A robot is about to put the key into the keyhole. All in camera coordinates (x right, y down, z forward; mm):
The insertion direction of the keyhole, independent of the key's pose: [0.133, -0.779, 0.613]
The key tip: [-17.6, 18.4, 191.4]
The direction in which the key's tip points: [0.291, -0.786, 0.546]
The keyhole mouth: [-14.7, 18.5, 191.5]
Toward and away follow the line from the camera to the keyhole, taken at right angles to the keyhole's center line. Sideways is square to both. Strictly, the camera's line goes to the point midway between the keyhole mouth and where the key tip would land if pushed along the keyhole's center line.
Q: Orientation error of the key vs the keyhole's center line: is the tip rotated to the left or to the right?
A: Right
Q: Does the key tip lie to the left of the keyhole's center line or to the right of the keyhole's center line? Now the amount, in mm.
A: Left, 2.8 mm
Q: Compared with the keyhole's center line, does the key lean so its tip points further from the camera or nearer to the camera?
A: Nearer
